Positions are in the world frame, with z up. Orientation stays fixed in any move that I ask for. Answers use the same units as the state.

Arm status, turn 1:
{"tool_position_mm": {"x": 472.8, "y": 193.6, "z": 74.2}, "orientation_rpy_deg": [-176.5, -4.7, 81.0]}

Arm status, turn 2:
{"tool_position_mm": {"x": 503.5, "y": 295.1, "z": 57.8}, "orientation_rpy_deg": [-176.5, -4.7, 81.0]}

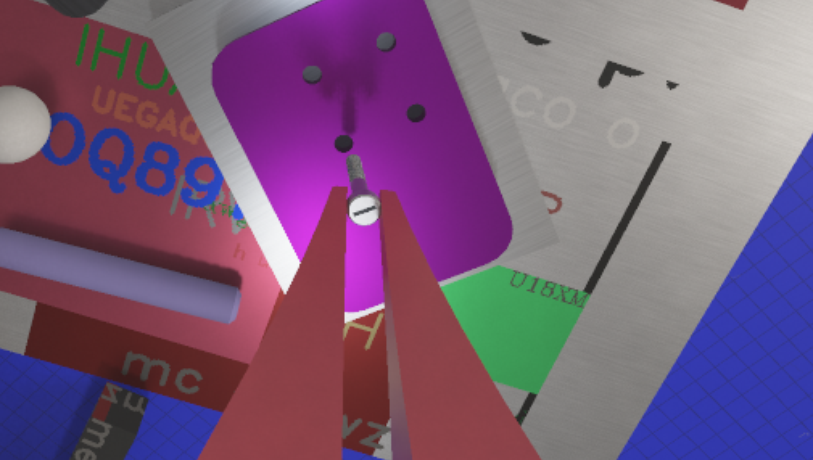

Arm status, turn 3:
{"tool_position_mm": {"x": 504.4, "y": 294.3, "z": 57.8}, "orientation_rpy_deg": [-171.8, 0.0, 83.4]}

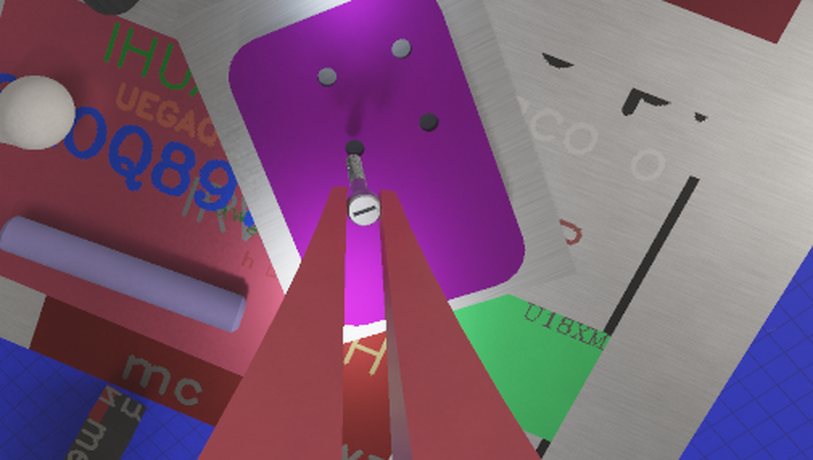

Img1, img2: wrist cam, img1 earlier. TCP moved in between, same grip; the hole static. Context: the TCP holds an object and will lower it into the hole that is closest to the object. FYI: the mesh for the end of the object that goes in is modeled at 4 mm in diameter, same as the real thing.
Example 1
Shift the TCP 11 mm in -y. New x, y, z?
{"x": 504.4, "y": 283.3, "z": 57.8}
